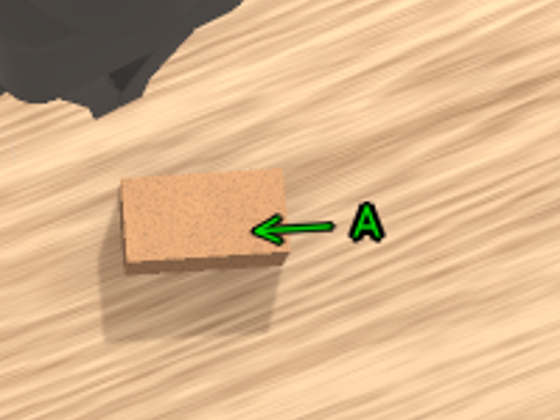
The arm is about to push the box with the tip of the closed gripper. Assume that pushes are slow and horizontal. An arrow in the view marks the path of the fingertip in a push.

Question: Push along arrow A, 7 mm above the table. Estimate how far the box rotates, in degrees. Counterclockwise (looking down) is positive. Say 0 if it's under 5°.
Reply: 0
